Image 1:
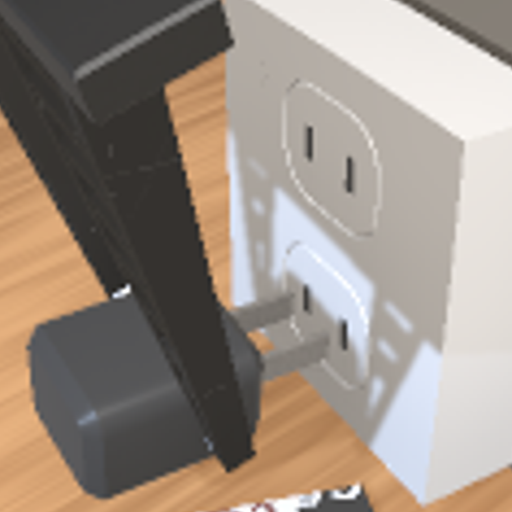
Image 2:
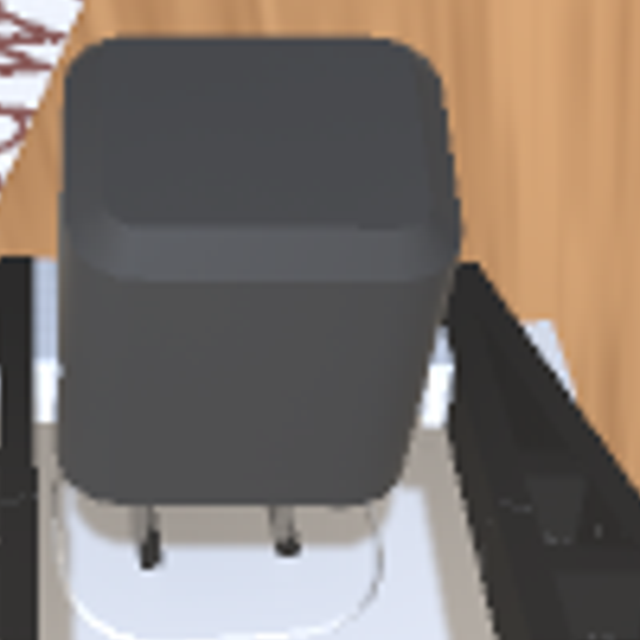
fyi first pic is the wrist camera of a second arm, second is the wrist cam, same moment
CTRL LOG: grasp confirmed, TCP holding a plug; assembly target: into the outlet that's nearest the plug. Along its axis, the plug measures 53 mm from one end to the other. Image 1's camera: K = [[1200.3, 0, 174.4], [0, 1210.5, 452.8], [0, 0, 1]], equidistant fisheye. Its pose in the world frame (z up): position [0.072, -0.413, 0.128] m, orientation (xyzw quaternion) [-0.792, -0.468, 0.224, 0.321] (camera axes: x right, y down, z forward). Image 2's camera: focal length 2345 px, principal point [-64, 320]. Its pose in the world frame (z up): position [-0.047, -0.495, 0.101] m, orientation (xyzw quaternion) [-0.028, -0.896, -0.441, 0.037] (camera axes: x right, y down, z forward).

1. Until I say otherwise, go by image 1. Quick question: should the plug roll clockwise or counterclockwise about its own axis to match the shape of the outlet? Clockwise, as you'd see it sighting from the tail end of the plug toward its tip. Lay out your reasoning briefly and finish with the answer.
Across its tip, its midline runs from [290, 300] to [329, 346]
Matched to the outlet, that would run from [290, 303] to [330, 343]
So it's rolled about 7° clockwise
So: Counterclockwise
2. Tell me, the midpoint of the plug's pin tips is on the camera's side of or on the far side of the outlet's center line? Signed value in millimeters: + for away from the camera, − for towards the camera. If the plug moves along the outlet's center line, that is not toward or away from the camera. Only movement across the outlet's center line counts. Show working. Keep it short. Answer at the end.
Image 1: tip at [309, 322], outlet at [325, 316]
Image 2: tip at [207, 514], outlet at [214, 529]
Let g be the gap along the axis, d the offset away from image 1's camera, and s the offset downward in image 1
s ≈ 0.1 mm
In image 1 it looks 3.2 mm out along the axis: 0.9 g + 0.44 d = 3.2
In image 2 it looks -0.8 mm across the axis (right is positive): 0.51 d - 0.86 s = -0.8
Solving: g = 4.2 mm, d = -1.4 mm
So: -1.4
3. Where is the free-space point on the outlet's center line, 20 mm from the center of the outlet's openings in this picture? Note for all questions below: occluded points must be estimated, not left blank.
[235, 350]
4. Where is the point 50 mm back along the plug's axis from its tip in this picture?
[69, 412]
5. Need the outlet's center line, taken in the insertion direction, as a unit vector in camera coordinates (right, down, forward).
[0.89, -0.36, 0.30]
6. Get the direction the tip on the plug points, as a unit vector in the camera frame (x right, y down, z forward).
[0.89, -0.35, 0.30]
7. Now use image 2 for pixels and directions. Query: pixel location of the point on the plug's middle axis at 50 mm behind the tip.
[258, 152]
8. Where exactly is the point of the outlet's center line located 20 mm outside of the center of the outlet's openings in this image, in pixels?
[232, 404]
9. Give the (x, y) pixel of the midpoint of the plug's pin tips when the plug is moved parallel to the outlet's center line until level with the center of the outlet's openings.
[204, 539]
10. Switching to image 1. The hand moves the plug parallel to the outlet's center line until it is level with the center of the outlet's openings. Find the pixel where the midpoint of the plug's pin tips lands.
[328, 315]
